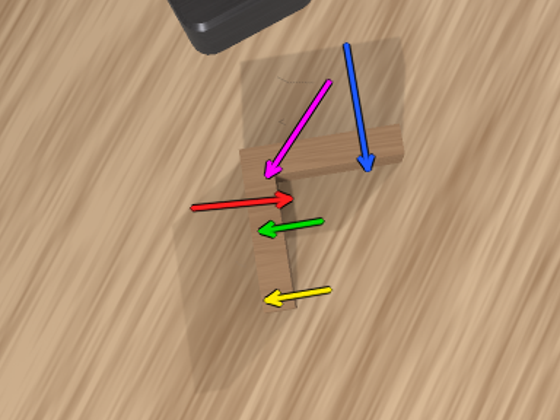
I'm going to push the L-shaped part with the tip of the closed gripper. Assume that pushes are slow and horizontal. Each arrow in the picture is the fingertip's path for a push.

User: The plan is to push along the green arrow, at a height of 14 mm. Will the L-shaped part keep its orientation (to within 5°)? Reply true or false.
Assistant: false
